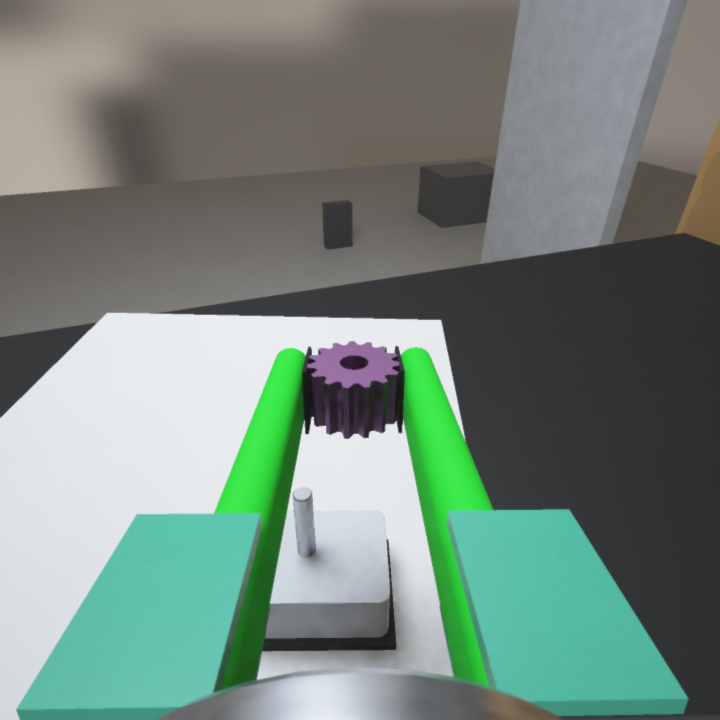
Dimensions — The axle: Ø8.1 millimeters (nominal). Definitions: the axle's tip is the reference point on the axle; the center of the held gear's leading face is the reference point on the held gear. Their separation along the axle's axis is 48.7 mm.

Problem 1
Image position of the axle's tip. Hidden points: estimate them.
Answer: [302, 493]
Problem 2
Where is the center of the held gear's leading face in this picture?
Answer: [354, 410]
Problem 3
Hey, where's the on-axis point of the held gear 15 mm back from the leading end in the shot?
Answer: [354, 371]
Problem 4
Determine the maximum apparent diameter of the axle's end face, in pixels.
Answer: 17 px
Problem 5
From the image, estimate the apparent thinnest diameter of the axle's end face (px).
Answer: 12 px
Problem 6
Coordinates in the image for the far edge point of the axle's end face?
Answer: [302, 487]
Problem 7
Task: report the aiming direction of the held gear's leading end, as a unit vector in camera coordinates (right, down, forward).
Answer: [-0.01, 0.87, 0.50]
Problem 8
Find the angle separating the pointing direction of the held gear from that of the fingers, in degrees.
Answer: 83 degrees
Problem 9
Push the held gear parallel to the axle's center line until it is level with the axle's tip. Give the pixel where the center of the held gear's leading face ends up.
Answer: [354, 515]
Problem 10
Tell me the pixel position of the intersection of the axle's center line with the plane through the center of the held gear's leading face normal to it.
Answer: [294, 391]
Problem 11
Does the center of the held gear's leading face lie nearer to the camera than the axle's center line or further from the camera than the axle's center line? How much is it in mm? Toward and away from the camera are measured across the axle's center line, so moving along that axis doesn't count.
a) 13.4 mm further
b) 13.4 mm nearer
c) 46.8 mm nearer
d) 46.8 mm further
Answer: b
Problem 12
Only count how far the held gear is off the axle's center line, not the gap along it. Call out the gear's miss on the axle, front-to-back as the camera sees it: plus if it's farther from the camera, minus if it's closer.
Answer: -13.4 mm
